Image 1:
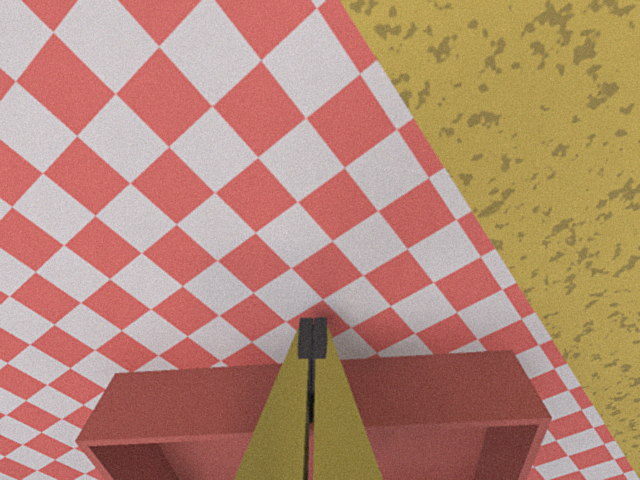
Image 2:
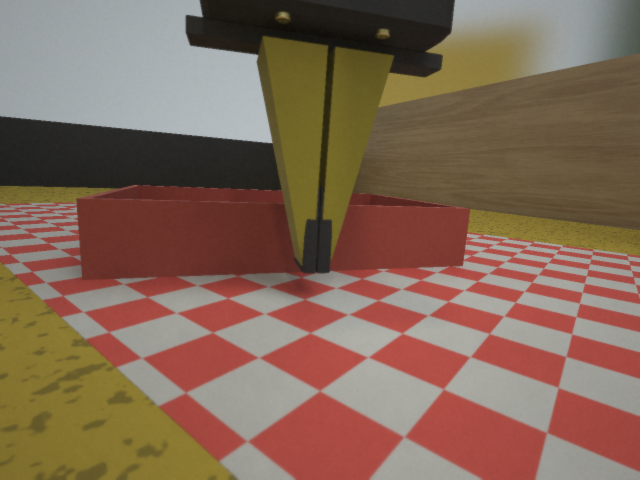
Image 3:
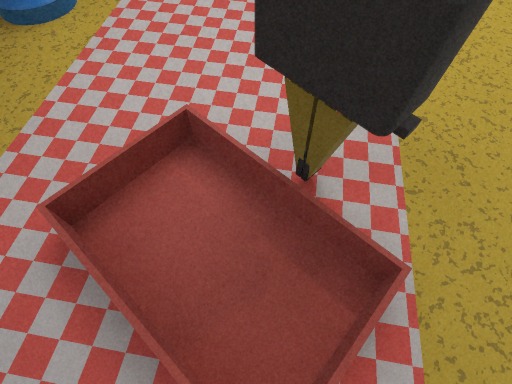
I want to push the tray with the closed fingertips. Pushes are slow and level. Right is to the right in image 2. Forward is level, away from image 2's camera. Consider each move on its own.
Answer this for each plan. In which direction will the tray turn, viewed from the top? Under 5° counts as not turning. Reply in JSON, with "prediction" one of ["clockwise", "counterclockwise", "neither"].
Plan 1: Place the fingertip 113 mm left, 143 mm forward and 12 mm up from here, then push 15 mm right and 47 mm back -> {"prediction": "counterclockwise"}
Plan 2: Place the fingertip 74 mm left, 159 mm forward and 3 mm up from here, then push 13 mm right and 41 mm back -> {"prediction": "counterclockwise"}
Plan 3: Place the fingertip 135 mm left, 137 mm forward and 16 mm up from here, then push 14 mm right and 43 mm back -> {"prediction": "counterclockwise"}
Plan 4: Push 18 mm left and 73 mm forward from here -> {"prediction": "neither"}
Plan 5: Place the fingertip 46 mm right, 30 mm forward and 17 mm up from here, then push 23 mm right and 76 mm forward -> {"prediction": "counterclockwise"}
